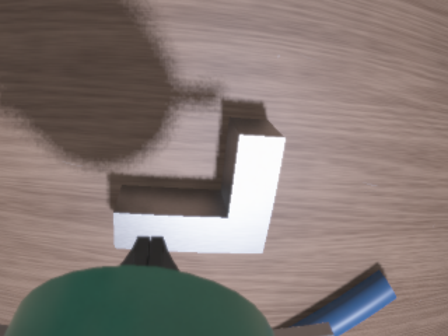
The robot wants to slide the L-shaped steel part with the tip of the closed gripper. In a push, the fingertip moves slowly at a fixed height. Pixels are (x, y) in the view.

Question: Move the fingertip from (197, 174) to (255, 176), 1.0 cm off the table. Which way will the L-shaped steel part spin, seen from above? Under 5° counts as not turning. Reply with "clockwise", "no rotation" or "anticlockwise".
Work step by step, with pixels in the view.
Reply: In the view, it goes mostly right.
The center of mass is at (210, 201). Projected to the push's height, it's at (209, 195).
The push's line passes above the center of mass.
Pushing right, above the center of mass, turns it clockwise.
Answer: clockwise
